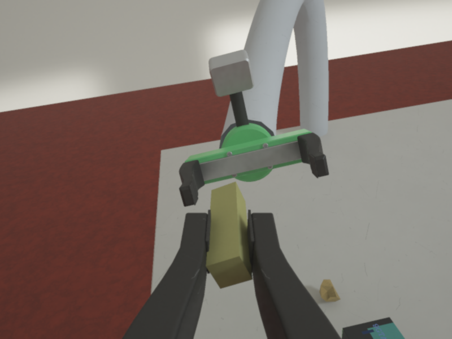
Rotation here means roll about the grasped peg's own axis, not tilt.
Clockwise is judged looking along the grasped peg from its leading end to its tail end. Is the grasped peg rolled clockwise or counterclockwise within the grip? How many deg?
23.0° clockwise
